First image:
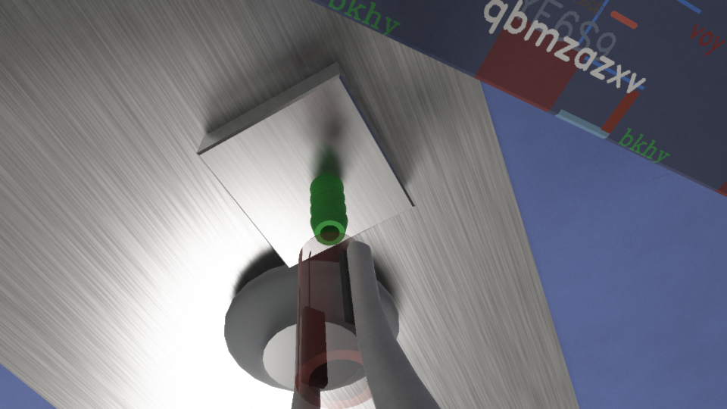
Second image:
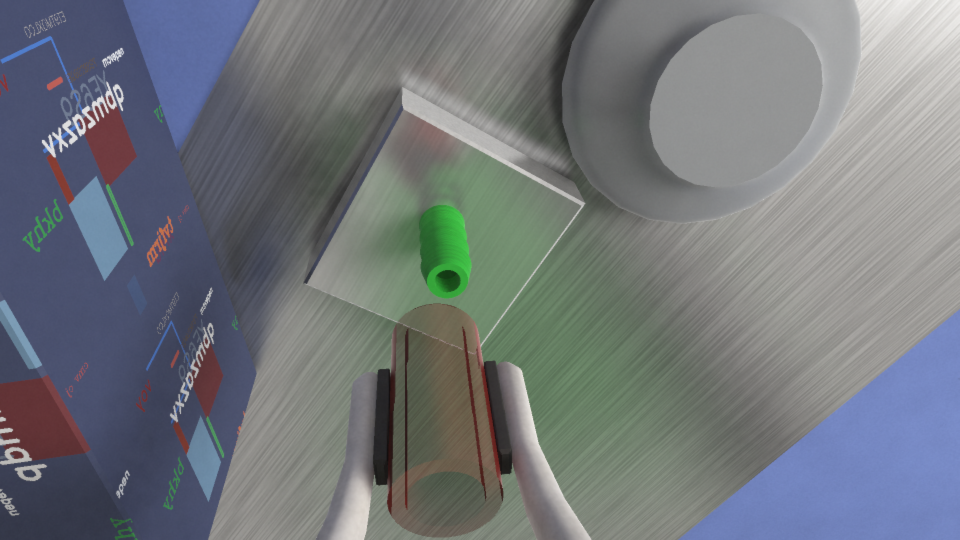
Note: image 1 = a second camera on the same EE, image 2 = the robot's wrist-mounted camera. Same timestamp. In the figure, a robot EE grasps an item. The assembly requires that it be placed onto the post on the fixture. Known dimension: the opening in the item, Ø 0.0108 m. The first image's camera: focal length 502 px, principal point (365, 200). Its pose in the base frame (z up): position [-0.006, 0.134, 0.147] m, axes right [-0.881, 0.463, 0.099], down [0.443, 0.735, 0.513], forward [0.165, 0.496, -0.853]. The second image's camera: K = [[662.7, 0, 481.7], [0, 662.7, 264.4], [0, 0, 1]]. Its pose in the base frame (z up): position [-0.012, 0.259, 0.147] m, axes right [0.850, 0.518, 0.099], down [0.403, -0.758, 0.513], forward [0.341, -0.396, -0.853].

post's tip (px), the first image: (329, 233)
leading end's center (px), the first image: (331, 258)
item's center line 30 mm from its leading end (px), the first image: (338, 358)
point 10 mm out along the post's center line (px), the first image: (331, 256)
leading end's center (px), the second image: (435, 338)
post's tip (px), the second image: (447, 281)
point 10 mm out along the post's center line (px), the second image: (450, 310)
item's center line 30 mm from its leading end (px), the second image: (443, 470)
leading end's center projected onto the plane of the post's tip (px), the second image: (432, 290)
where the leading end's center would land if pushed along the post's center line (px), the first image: (329, 221)
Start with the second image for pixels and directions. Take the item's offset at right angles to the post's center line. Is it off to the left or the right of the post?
left
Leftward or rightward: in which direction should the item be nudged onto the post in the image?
Rightward
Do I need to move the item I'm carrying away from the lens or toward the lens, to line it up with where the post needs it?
I need to move it toward the lens.
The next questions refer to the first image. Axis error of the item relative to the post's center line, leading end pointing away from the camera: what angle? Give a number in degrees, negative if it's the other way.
0
